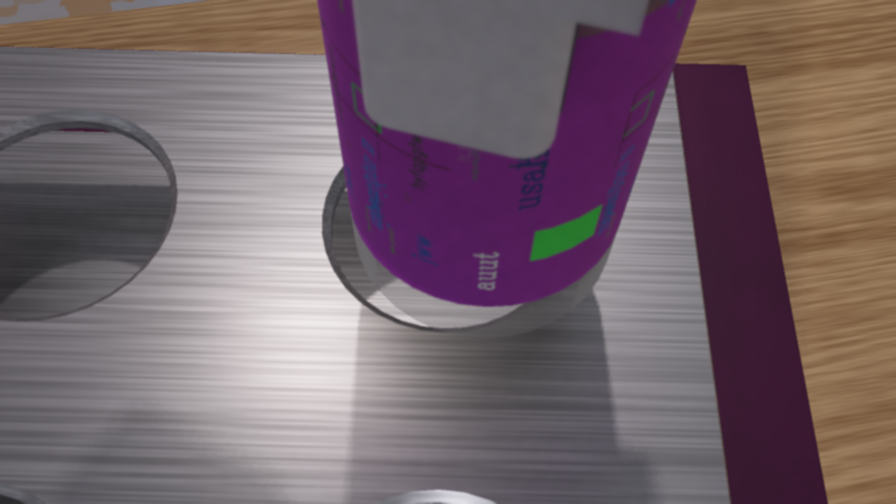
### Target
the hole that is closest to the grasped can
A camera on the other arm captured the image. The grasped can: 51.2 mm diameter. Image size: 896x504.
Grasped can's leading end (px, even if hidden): (482, 225)
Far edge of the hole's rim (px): (452, 125)
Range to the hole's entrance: 20.0 cm
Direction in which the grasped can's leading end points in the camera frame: [-0.01, 0.50, 0.87]
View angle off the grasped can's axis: 32 degrees
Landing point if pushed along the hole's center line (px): (478, 269)
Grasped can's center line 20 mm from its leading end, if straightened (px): (487, 167)
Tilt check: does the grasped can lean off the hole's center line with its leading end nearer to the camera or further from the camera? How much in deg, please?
0 degrees
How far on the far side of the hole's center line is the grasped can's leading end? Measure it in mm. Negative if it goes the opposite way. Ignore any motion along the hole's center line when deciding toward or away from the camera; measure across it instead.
-13
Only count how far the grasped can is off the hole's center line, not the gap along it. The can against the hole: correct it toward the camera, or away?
away
